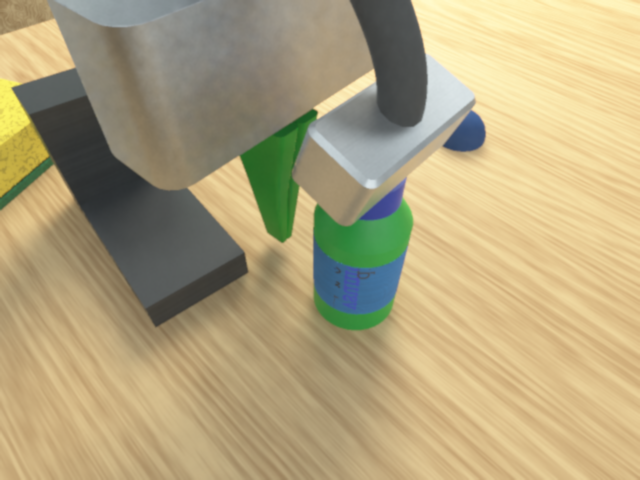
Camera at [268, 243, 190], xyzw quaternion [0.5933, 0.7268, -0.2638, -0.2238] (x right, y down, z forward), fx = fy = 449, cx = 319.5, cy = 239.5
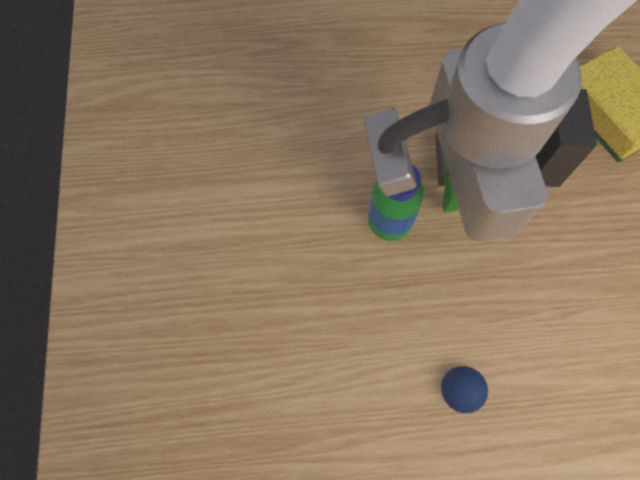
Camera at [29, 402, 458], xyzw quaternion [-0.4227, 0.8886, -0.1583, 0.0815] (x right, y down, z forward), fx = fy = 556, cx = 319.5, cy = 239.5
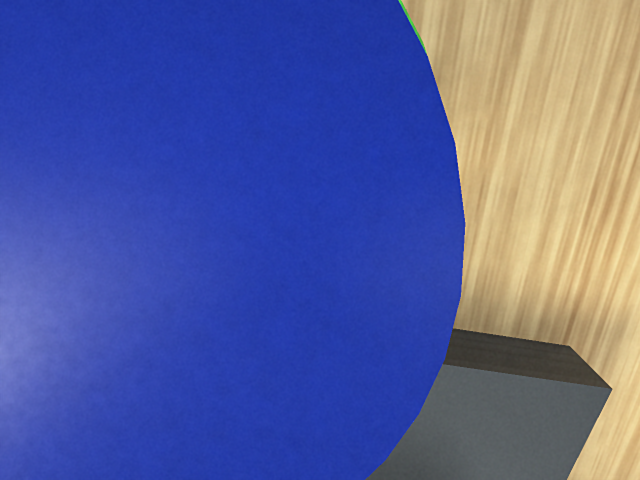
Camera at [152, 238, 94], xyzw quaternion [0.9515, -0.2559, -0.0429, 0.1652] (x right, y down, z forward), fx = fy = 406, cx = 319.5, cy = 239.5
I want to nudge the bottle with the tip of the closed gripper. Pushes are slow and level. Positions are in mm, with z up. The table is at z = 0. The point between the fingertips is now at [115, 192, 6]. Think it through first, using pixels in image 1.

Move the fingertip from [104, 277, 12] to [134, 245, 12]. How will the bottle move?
Center of mass: [359, 248]
Path: [438, 236] to [371, 271]
The push is 12 mm up, and the edge of the base is 20 mm past the center of mass.
Tipping takes table friction over about 1.7, and most tables have less.
Answer: It slides along, and stays upright.
